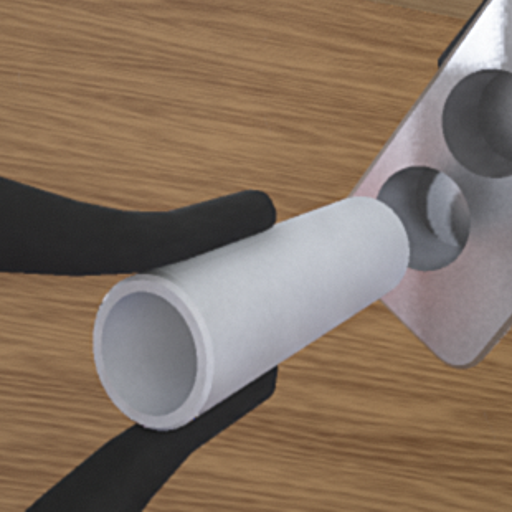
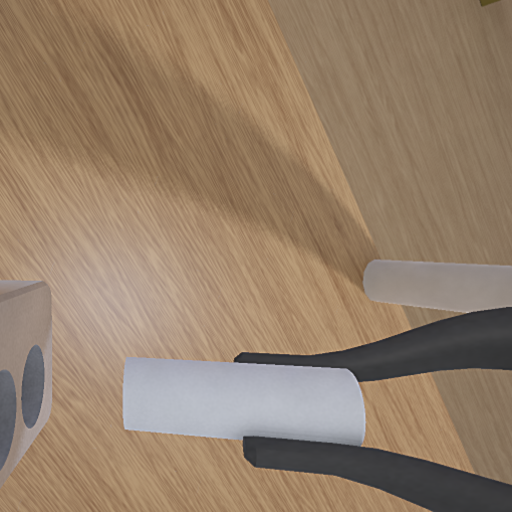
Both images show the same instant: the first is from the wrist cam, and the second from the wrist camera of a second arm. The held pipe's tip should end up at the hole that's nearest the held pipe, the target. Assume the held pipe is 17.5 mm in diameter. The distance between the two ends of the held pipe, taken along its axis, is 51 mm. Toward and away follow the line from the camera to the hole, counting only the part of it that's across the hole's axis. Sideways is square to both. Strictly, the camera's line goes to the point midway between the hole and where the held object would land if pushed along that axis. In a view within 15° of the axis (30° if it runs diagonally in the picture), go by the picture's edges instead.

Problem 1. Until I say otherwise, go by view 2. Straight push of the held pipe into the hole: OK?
Yes. It's lined up and straight, so guide it straight in.
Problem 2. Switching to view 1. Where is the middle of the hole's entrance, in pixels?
[421, 218]
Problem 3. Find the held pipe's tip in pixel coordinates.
[363, 246]
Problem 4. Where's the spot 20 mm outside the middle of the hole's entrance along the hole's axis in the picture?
[375, 240]
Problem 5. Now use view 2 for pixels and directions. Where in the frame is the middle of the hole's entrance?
[33, 385]
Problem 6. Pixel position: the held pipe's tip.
[126, 392]
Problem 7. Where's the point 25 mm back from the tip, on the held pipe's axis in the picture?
[230, 399]
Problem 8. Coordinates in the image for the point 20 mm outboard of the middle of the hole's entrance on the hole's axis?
[108, 391]
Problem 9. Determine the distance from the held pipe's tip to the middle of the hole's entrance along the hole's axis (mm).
25
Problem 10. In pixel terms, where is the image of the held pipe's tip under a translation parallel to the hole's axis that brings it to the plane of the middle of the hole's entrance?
[33, 385]
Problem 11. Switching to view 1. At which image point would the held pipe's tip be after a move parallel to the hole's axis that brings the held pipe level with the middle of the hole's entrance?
[421, 218]
